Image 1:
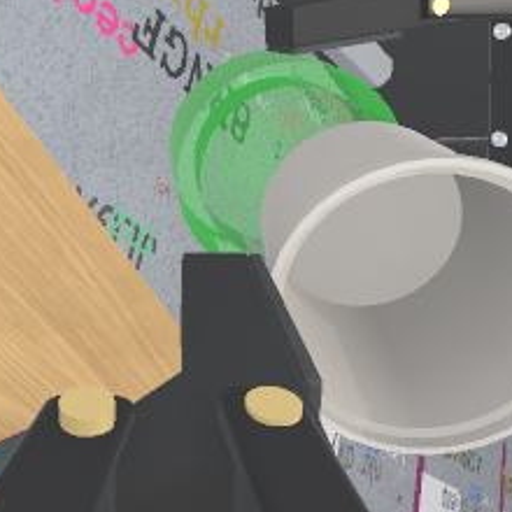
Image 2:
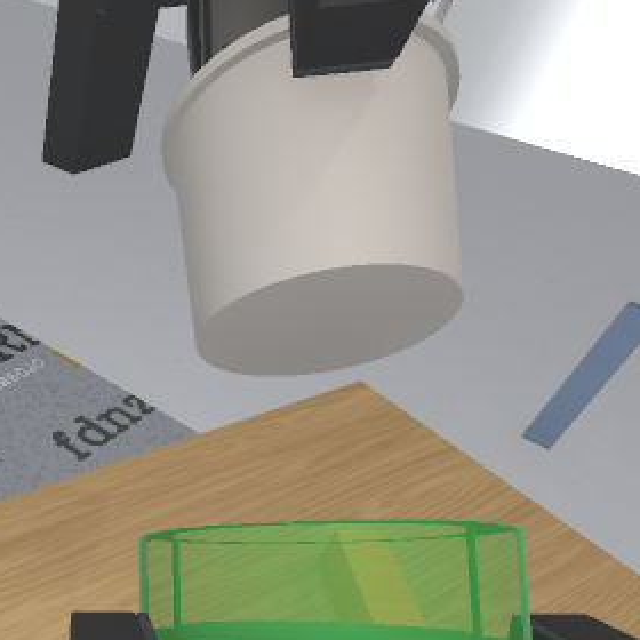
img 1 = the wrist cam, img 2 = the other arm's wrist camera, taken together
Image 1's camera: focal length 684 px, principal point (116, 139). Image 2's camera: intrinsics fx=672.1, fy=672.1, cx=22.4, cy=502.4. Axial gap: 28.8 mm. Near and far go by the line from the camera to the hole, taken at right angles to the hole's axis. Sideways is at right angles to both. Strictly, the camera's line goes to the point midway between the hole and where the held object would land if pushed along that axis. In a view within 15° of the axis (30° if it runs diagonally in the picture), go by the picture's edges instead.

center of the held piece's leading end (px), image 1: (361, 218)
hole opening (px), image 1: (292, 176)
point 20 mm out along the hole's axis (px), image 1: (318, 207)
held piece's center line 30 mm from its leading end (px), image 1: (420, 301)
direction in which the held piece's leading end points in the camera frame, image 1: [0.09, -0.25, 0.96]
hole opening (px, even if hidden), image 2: (311, 534)
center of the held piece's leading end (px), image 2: (319, 330)
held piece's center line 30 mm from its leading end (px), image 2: (300, 145)
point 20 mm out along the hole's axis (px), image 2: (305, 399)
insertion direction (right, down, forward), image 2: [0.00, 0.99, -0.11]
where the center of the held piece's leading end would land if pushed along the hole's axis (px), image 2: (329, 532)
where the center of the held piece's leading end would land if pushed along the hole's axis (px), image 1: (315, 171)

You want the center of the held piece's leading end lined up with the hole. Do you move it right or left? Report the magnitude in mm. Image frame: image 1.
left, 4.9 mm

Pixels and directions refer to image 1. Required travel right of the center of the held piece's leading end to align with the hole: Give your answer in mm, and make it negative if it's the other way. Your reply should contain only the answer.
-4.9

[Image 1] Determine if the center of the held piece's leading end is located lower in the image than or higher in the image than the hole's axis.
higher
